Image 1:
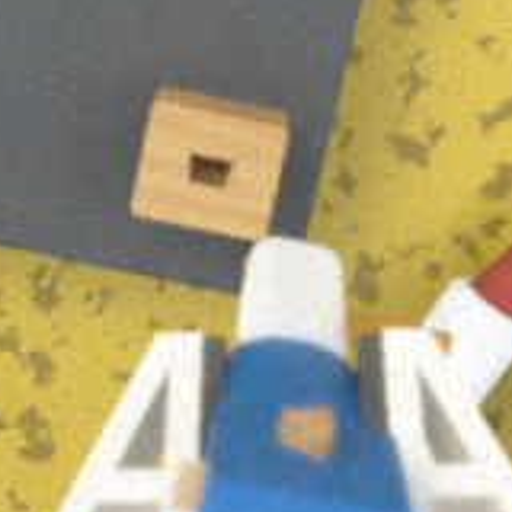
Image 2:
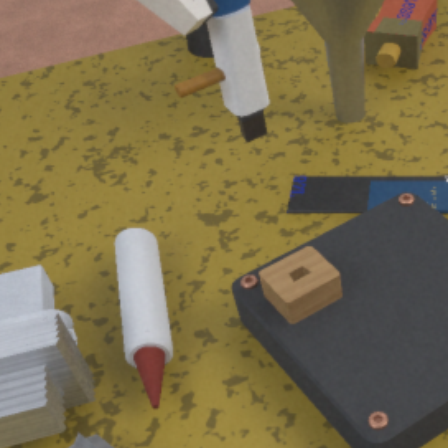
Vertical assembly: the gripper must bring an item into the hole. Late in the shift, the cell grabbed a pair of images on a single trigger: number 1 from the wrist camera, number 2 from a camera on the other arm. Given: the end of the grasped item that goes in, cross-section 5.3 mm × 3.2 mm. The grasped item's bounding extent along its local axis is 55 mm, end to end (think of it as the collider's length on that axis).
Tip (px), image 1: (290, 255)
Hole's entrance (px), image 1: (209, 171)
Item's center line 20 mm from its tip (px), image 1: (292, 333)
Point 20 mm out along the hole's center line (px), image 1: (201, 216)
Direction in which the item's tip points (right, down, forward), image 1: [0.01, -0.22, 0.98]
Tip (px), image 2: (253, 135)
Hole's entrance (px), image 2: (299, 273)
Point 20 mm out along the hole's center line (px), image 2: (288, 217)
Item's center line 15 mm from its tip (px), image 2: (240, 70)
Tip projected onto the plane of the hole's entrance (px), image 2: (288, 303)
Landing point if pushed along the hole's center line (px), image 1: (288, 125)

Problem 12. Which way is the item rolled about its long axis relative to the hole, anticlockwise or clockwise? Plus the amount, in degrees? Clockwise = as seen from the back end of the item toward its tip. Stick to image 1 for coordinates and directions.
0°

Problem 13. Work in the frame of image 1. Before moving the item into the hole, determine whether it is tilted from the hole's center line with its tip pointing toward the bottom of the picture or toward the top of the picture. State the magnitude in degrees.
0°

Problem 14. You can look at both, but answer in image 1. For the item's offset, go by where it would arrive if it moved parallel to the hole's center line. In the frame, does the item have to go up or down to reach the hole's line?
It has to go down in the frame.
